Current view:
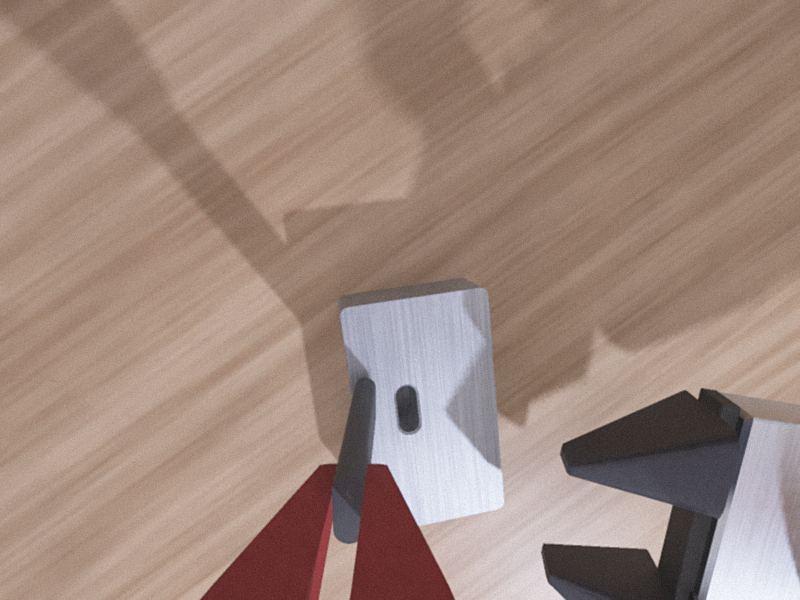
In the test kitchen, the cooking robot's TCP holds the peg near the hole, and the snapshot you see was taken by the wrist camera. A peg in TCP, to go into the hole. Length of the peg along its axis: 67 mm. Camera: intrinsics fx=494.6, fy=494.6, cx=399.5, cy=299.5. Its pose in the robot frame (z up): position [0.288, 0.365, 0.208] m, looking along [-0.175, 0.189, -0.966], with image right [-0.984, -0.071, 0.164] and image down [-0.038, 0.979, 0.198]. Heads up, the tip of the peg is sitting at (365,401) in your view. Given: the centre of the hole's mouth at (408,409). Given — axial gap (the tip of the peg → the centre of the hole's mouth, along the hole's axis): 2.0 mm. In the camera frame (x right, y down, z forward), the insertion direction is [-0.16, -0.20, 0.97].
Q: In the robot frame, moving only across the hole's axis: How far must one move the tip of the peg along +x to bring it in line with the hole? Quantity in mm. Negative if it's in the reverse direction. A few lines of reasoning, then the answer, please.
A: Move right ≈ 14.8 mm, along [-0.93, -0.37, 0.00]
Move farther from the camera ≈ 10.6 mm, along [-0.37, 0.93, 0.00]
x: 14.8 × -0.93 + 10.6 × -0.37 = -17.7 mm
Final answer: -17.7

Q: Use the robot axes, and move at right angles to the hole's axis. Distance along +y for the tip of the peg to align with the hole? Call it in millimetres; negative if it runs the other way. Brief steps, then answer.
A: Move right ≈ 14.8 mm, along [-0.93, -0.37, 0.00]
Move farther from the camera ≈ 10.6 mm, along [-0.37, 0.93, 0.00]
y: 14.8 × -0.37 + 10.6 × 0.93 = 4.4 mm
Final answer: 4.4

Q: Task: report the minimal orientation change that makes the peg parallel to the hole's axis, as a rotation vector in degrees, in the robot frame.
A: [2, -9, 0]

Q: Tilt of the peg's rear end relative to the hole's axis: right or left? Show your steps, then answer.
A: Tip at (365,401)
50 mm back along its center line: (353,474)
If it were straight, that would be at (382,469)
The difference has a component of 28.4 px left
At about 3.47 px/mm, that's 28.4 / 3.47 = 8.2 mm
Its rear end leans asin(8.2 / 50) = 9° that way, so its tip points right
Final answer: Left

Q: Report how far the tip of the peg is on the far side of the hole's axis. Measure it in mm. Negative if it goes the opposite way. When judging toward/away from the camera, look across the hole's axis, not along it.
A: -10.6

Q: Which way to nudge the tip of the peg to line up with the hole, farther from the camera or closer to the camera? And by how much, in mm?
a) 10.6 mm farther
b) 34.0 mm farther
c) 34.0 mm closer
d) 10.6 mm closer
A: a

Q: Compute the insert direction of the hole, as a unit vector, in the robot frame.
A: [0.00, 0.00, -1.00]

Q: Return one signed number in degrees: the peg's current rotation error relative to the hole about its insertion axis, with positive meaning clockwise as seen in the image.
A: 6
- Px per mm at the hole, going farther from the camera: 2.3
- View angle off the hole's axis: 26°
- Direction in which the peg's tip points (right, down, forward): [0.00, -0.22, 0.97]
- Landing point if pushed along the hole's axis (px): (365,399)
